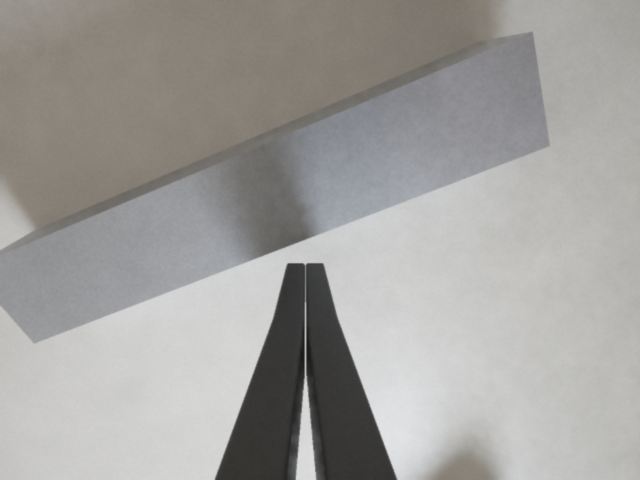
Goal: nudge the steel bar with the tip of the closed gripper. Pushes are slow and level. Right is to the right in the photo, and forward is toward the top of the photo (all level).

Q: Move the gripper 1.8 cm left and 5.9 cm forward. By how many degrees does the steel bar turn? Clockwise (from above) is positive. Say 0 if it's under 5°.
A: -29
